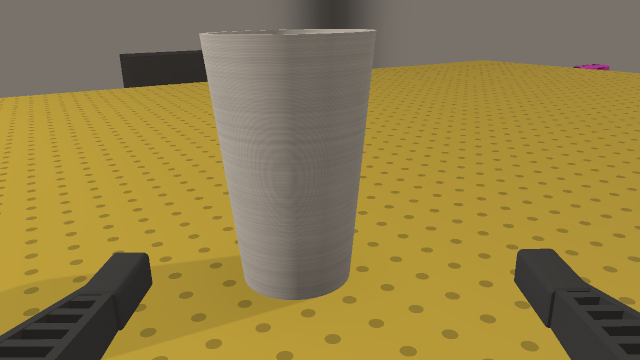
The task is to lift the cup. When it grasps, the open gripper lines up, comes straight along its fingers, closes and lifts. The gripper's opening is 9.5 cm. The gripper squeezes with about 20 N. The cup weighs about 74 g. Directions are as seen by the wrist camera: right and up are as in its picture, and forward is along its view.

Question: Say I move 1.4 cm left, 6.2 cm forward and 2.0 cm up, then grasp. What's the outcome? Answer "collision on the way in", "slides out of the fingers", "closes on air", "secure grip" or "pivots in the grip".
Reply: closes on air

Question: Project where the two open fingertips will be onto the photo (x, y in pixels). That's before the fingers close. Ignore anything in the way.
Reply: (170, 188) and (415, 185)

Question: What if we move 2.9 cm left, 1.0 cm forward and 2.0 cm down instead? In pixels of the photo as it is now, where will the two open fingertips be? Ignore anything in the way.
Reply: (62, 331) and (397, 330)
